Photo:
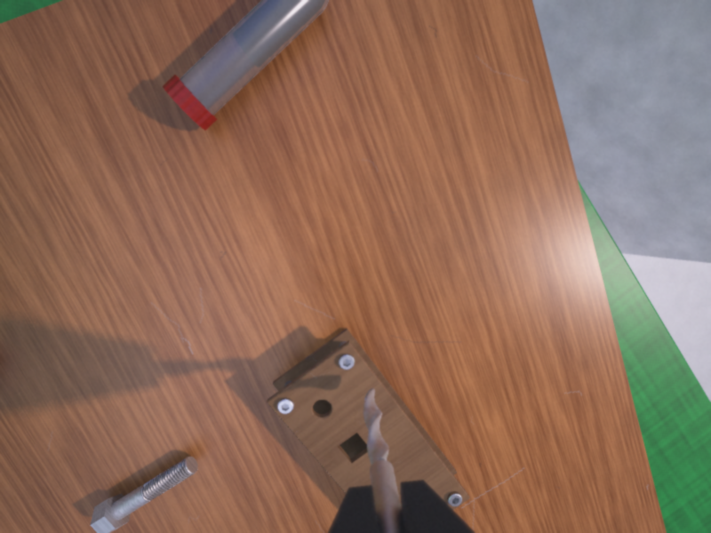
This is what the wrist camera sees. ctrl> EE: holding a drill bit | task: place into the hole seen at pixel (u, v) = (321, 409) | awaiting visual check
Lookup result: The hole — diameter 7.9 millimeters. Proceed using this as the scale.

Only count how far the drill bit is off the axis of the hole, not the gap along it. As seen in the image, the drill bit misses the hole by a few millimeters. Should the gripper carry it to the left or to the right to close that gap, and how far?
To the left, 19.1 mm

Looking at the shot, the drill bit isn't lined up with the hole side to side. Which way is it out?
Right

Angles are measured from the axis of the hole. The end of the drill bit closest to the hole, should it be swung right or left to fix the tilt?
It should be swung left.

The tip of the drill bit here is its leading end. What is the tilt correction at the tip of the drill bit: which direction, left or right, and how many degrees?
Left, 2°

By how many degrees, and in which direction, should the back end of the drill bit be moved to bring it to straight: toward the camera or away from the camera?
4°, toward the camera

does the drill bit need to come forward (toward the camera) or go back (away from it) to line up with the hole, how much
back, 9.2 mm

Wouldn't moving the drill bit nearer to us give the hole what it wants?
No
